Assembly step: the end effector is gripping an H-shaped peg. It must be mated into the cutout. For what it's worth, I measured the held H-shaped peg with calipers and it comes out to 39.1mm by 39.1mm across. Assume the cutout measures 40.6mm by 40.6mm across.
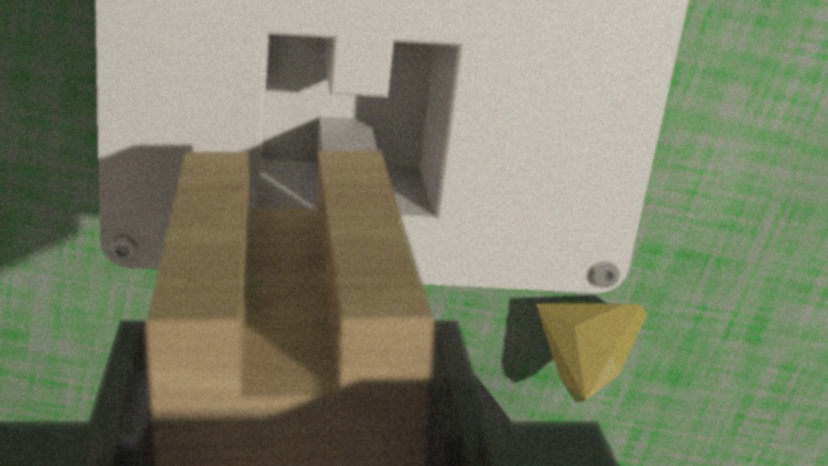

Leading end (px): [283, 238]
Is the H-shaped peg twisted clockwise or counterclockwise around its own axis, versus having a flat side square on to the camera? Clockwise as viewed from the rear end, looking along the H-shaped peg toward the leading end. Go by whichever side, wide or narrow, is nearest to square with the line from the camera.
Clockwise
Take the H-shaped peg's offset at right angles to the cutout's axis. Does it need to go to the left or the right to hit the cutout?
right
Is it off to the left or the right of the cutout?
left
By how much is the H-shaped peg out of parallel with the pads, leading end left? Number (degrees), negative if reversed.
1
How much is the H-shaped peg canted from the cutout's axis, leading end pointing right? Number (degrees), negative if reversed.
-1
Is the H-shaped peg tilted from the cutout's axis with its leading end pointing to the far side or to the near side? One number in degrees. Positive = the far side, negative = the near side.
1
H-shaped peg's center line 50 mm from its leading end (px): [288, 380]
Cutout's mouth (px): [355, 130]
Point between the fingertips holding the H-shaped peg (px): [289, 373]
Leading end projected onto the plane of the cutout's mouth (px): [283, 201]
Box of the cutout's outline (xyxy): [258, 35, 458, 217]
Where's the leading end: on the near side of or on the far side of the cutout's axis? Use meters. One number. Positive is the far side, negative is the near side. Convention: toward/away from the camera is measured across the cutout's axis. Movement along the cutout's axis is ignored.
0.016
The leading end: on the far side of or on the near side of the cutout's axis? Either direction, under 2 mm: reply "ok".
Far side
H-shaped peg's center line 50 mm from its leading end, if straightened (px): [281, 385]
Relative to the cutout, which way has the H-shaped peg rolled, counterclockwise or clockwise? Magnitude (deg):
Counterclockwise, 3°
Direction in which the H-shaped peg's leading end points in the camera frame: [-0.02, -0.35, 0.94]
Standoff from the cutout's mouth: 0.018 m
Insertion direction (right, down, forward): [0.00, -0.37, 0.93]
